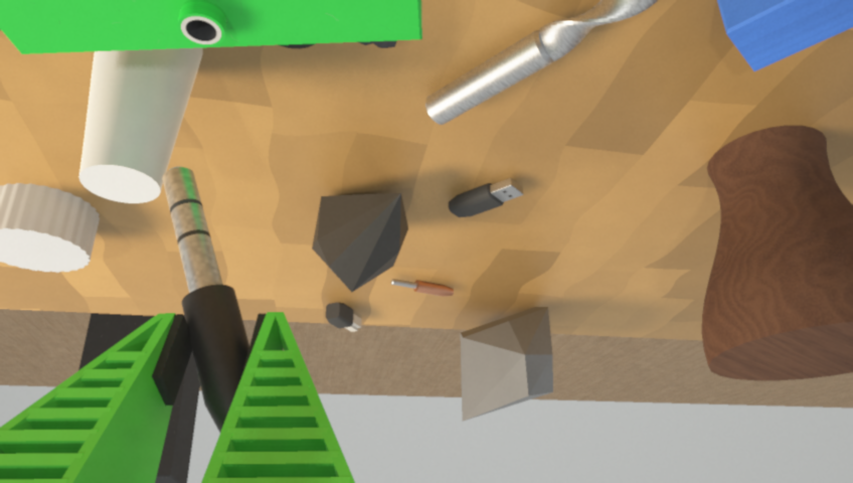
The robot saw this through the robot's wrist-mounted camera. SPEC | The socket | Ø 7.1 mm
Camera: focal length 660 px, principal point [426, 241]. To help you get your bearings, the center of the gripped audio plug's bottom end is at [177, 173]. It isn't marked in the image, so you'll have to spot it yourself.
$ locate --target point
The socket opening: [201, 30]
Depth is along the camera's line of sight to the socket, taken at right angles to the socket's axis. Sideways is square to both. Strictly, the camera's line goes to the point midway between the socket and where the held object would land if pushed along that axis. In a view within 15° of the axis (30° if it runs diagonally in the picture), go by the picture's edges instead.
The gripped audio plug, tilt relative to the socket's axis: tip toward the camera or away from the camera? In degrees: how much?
Away, 9°
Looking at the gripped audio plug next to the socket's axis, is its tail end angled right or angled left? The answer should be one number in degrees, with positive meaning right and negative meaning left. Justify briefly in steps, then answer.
Tip at [177, 173]
30 mm back along its center line: [208, 297]
If it were straight, that would be at [154, 307]
The difference has a component of 51.4 px right
At about 5.57 px/mm, that's 51.4 / 5.57 = 9.2 mm
Its tail end leans asin(9.2 / 30) = 18° that way, so its tip points left
Final answer: 18
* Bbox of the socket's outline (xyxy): [185, 19, 216, 41]
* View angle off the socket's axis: 49°
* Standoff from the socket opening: 39.3 mm
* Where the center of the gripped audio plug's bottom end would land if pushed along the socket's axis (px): [202, 30]
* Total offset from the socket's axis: 0.2 mm
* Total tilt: 20°
